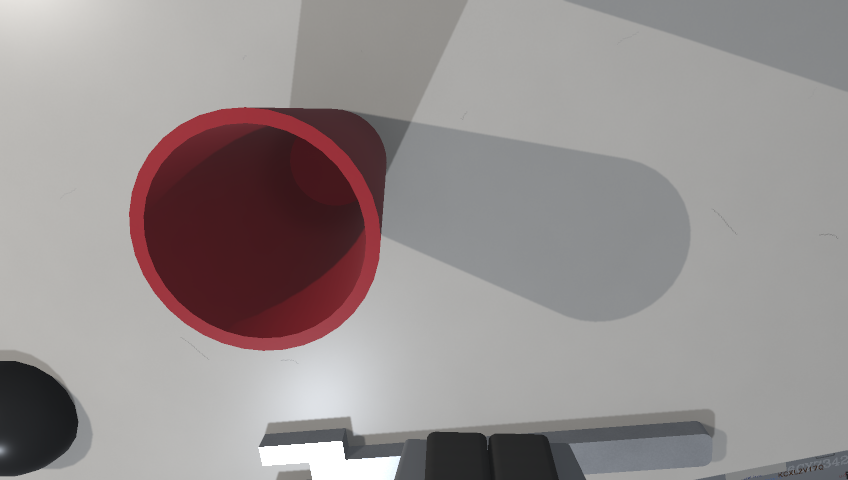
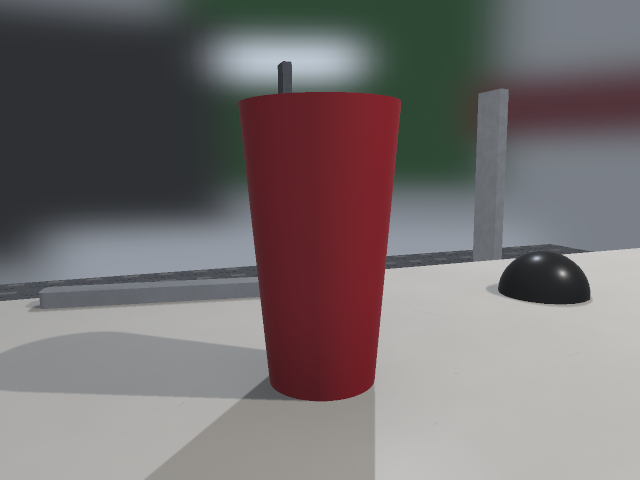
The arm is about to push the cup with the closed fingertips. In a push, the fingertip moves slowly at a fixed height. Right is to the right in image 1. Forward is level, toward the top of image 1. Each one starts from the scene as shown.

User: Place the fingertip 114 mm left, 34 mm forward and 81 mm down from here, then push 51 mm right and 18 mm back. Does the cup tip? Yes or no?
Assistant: Yes

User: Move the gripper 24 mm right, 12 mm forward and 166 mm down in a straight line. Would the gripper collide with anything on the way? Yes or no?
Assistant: Yes

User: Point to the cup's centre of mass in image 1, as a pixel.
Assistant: (306, 188)
